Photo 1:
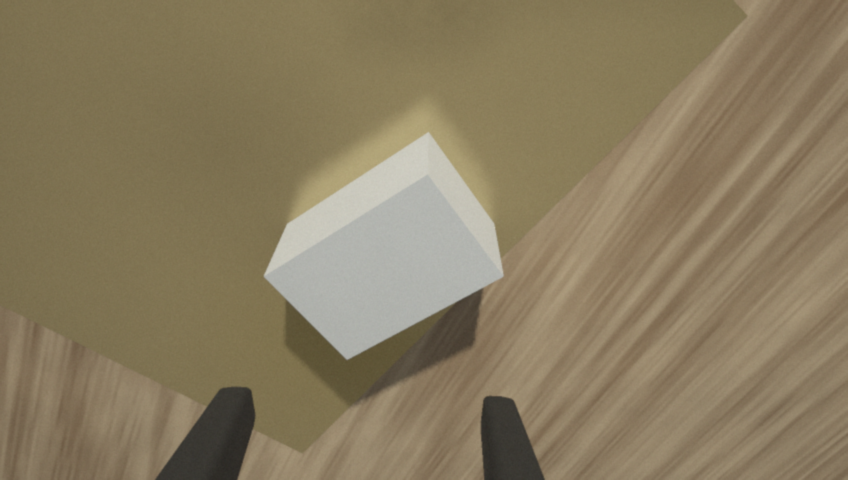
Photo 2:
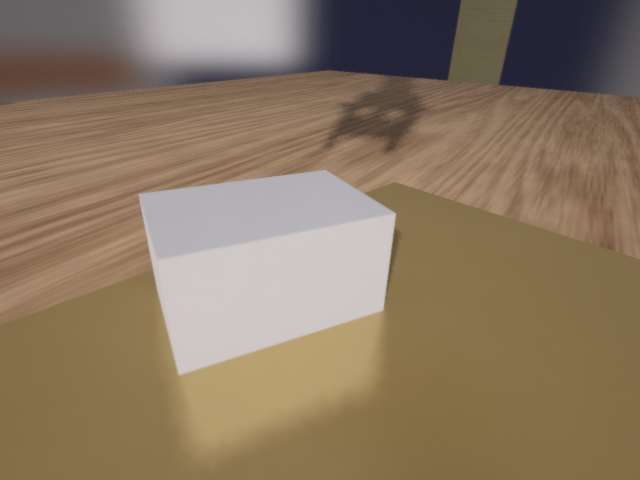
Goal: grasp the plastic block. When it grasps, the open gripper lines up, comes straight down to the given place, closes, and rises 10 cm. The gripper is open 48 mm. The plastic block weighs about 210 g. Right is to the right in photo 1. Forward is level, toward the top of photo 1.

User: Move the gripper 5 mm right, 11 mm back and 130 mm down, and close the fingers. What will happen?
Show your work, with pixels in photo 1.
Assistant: Open fingertips: [353, 183] and [469, 187]
Their height above the table: 36 mm
Way in: clear.
The fingers overlap it by 10 mm from their tips.
They meet a corner or a slope.
That's too steep for friction to hold.
Answer: It slips out as the fingers close.
